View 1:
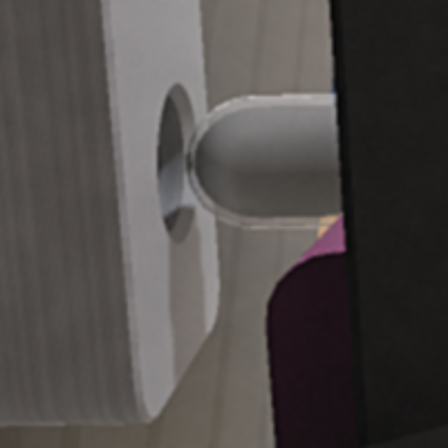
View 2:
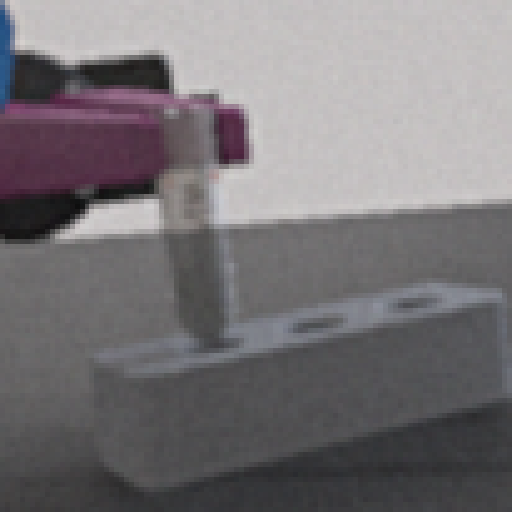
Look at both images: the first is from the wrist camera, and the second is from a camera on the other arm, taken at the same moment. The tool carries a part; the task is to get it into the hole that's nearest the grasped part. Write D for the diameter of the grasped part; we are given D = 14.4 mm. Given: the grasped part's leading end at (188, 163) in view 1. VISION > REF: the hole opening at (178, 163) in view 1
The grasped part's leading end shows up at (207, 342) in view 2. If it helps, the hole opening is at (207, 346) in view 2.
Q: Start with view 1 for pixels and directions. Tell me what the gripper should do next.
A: It's lined up and straight, so push it straight in.
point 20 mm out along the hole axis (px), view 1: (362, 161)
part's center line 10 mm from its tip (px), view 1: (281, 161)
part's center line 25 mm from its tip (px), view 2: (194, 234)
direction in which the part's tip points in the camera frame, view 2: [0.11, 0.99, 0.07]
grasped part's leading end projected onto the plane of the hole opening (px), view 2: (207, 346)
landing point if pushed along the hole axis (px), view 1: (178, 163)
